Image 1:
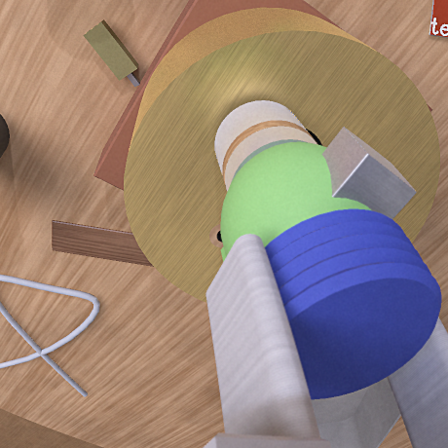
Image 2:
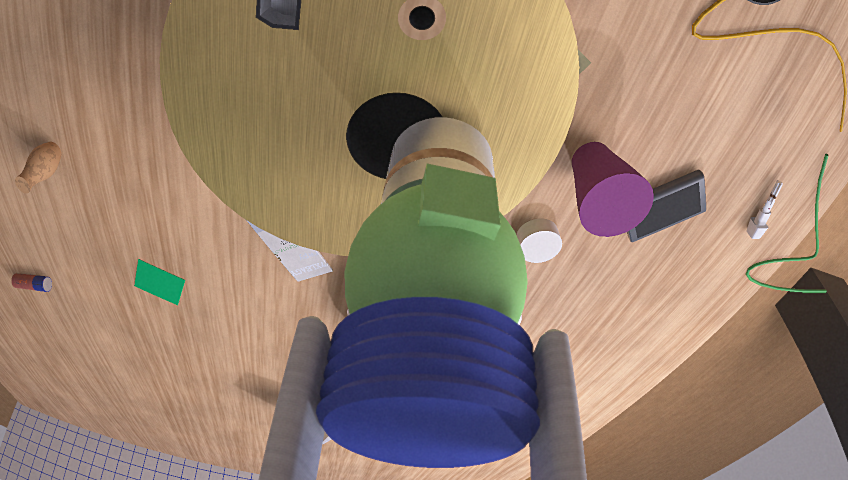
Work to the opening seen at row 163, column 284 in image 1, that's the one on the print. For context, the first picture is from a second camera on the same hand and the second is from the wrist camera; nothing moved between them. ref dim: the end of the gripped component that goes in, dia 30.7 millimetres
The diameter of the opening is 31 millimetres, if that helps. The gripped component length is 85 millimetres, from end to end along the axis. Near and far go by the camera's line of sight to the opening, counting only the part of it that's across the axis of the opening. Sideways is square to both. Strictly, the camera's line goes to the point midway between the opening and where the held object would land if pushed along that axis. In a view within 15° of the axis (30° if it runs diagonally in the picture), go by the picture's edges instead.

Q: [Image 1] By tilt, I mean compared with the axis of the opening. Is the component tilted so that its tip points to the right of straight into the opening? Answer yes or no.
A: no

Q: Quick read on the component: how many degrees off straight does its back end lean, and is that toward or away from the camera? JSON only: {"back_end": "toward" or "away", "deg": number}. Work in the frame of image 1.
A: {"back_end": "away", "deg": 3}

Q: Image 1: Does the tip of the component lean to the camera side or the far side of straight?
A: It leans to the camera side, by 3°.

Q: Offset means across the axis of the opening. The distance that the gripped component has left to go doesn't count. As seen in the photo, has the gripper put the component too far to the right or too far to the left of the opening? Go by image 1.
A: It has put it too far to the left.

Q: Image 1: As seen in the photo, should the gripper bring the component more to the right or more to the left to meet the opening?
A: It should bring it more to the right.

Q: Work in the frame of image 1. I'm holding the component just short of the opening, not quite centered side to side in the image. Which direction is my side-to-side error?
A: Leftward.

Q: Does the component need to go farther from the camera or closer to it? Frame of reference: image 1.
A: Farther from the camera, by 14 mm.

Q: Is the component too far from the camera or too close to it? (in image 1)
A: Too close to the camera, by 14 mm.
